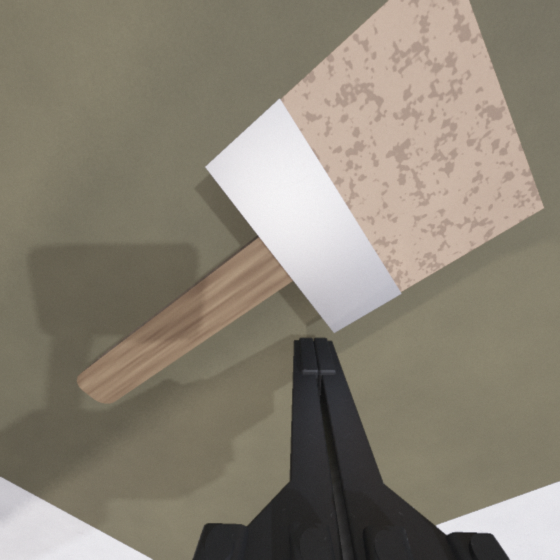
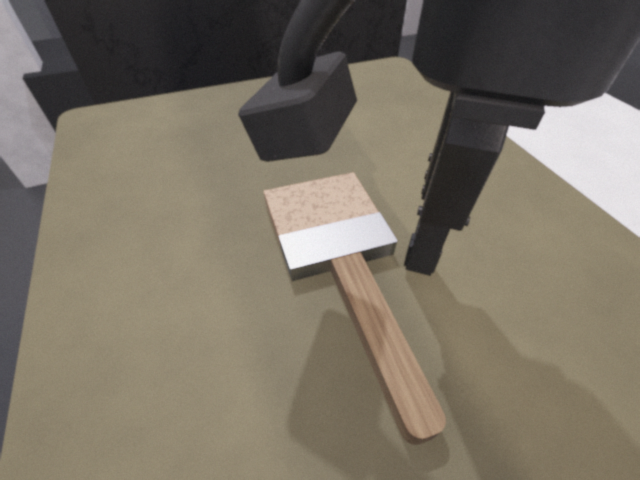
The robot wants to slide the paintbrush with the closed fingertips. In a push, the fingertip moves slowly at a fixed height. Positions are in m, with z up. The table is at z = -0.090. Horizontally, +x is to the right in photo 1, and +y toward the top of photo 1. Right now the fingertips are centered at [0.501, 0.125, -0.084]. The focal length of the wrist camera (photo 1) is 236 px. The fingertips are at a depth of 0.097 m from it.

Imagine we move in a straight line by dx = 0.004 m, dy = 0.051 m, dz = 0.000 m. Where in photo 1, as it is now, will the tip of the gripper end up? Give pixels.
[330, 231]

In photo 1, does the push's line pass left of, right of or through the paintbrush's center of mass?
Right of it

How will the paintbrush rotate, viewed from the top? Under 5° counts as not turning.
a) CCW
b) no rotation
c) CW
a
